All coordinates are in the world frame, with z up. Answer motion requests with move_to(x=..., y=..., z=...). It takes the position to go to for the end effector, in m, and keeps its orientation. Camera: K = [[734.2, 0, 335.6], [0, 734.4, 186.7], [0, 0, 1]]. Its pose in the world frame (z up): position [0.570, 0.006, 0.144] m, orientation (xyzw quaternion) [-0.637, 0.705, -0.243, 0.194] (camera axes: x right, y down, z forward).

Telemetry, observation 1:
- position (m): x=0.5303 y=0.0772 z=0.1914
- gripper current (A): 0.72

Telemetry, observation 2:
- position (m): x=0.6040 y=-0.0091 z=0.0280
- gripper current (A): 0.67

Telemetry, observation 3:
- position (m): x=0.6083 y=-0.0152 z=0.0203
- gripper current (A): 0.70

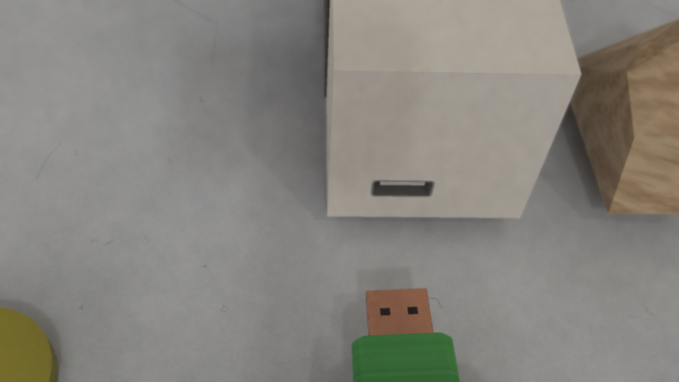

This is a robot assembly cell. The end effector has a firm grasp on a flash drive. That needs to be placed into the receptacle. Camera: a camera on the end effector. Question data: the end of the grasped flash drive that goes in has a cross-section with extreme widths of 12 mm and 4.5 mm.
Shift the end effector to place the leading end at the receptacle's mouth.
move_to(x=0.6321, y=-0.0201, z=0.0234)
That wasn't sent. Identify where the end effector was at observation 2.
x=0.6040 y=-0.0091 z=0.0280
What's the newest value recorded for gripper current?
0.70 A
